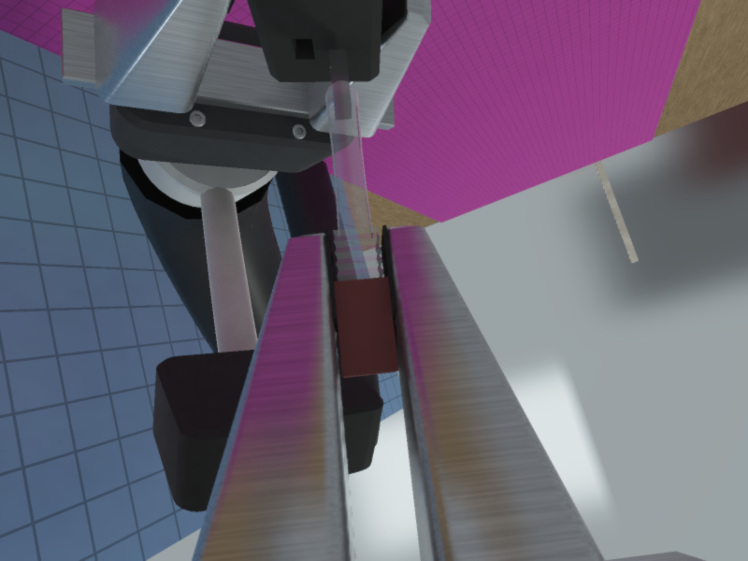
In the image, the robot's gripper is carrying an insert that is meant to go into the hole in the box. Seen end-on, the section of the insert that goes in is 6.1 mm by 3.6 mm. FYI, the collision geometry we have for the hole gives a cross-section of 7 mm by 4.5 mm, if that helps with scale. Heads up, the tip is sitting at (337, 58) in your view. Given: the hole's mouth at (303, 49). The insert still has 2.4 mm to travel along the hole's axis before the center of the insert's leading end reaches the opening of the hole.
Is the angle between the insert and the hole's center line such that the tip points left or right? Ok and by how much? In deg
5° left
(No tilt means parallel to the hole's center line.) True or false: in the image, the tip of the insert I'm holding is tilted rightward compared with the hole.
False
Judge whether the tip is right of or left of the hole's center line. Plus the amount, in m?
0.0075 m right
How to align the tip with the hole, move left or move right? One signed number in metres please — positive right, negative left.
-0.0075
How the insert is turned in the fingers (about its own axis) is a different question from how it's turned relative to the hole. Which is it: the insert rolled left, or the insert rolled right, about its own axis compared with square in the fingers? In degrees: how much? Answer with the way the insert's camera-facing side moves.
0°
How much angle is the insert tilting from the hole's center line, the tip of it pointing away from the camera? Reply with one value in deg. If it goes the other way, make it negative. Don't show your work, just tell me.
1
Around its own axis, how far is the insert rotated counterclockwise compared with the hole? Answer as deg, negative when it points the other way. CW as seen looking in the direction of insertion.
-1
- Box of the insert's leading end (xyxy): [328, 48, 346, 67]
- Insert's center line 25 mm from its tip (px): (348, 163)
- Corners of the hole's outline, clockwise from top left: (291, 38), (312, 38), (315, 59), (295, 59)
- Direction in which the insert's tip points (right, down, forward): [-0.10, -0.98, 0.19]
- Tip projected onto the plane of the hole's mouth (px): (337, 48)
